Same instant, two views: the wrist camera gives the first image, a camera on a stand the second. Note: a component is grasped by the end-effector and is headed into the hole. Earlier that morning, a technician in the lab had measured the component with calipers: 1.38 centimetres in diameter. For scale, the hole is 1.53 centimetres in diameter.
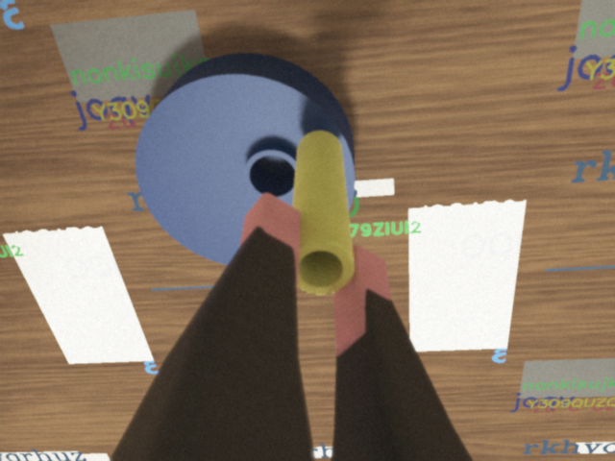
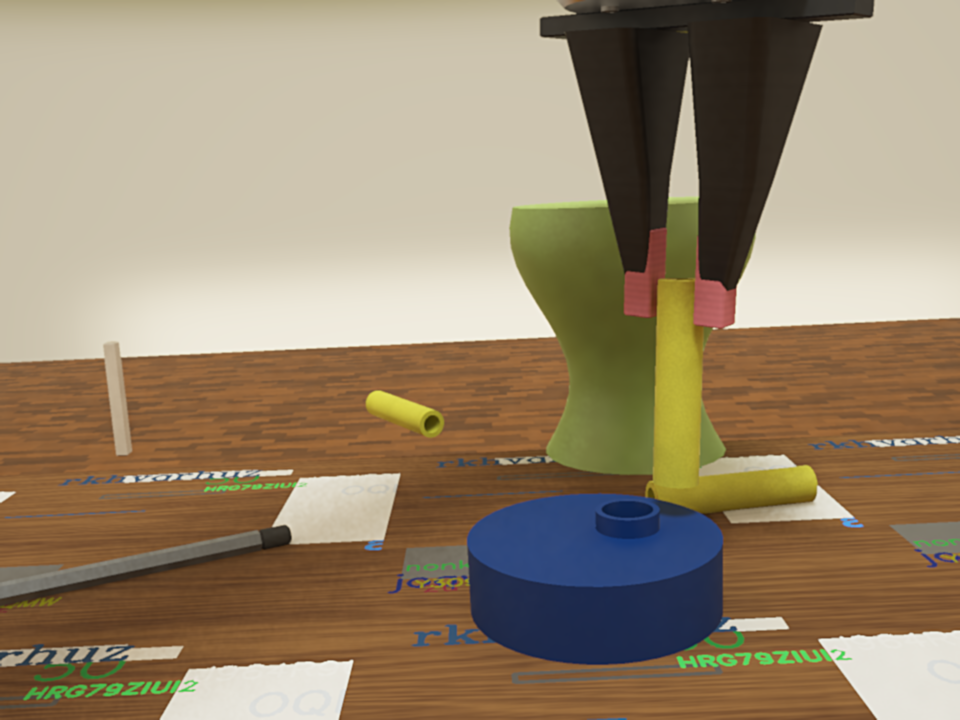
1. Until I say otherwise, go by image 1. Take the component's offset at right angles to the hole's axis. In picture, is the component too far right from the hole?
Yes
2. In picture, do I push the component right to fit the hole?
No
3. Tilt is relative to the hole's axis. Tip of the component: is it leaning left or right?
Left.
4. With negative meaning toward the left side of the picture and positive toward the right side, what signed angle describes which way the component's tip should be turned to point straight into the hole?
+2°
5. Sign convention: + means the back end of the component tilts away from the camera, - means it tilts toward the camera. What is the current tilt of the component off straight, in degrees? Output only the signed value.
-4
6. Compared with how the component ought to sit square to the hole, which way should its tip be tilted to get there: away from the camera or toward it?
Toward it
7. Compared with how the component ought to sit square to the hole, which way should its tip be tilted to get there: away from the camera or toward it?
Toward it
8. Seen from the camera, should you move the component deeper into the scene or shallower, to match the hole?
Deeper
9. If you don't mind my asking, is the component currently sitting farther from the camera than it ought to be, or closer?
closer
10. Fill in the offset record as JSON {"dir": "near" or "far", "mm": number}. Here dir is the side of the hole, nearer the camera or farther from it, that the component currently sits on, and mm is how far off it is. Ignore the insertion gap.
{"dir": "near", "mm": 13.6}
